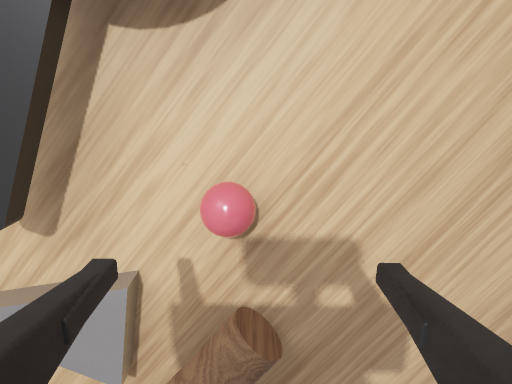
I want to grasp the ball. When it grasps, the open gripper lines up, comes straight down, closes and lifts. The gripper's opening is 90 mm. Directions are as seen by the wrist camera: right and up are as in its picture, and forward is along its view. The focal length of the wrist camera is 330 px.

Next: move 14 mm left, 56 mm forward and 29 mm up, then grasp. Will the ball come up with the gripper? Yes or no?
No
